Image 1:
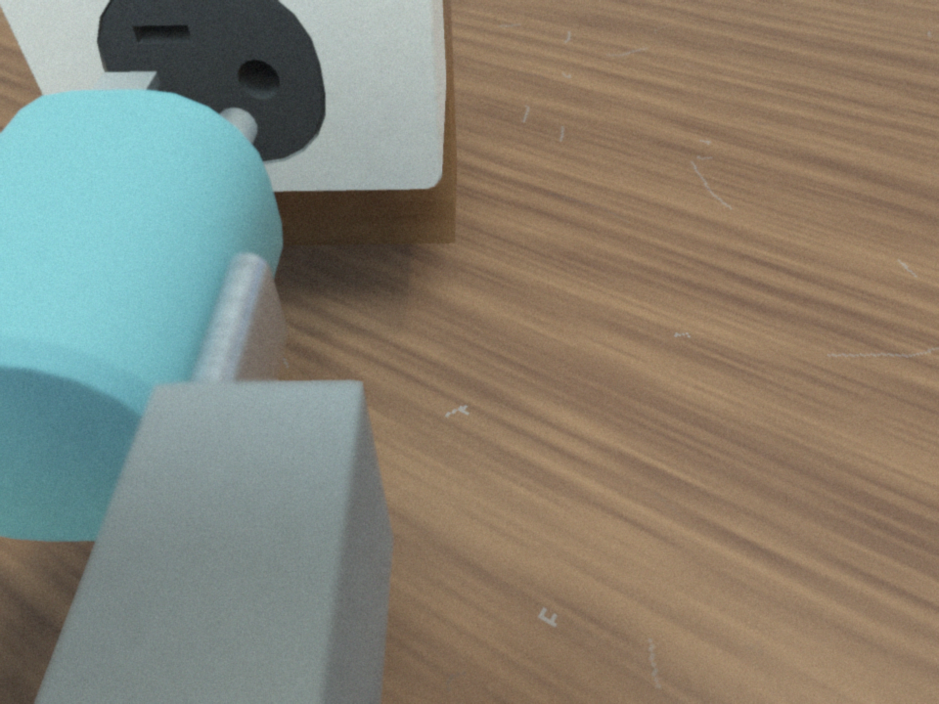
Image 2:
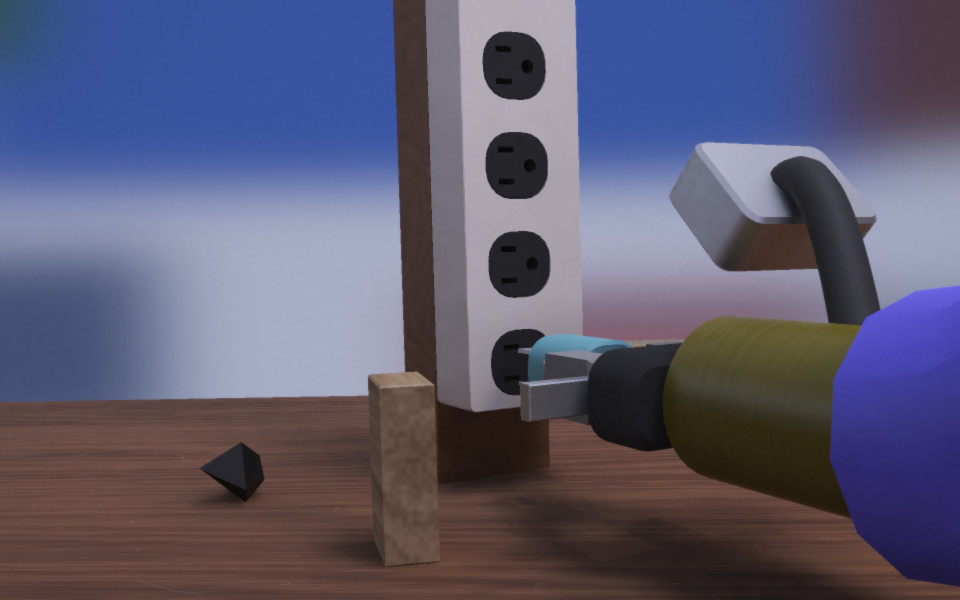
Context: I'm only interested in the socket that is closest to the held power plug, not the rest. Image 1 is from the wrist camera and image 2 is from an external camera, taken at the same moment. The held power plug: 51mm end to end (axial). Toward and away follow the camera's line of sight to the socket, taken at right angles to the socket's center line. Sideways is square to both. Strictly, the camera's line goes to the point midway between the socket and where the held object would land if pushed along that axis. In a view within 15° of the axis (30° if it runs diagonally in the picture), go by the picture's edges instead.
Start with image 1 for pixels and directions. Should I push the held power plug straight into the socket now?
Yes. It's lined up and straight, so guide it straight in.
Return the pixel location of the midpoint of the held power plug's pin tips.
x=191, y=124
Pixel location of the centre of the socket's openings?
x=215, y=80
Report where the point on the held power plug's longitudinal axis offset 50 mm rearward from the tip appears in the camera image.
x=27, y=456
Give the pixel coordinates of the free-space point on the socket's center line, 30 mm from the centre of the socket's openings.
x=149, y=215
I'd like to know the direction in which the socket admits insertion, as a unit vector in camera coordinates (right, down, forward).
[-0.01, -0.73, 0.68]
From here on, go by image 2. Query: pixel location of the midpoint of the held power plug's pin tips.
x=535, y=365
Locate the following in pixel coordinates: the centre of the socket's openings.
x=522, y=362
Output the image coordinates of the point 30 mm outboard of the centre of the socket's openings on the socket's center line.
x=562, y=369
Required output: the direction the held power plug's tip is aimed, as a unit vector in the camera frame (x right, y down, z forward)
[-0.48, -0.04, 0.88]
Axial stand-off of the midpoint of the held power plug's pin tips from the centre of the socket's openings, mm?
11 mm
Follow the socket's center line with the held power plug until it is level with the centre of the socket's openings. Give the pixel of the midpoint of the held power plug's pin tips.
x=521, y=362
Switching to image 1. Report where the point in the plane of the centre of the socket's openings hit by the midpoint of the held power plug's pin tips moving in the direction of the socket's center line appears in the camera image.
x=213, y=81
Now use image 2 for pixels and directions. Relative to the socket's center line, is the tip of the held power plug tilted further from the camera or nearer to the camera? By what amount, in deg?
0°
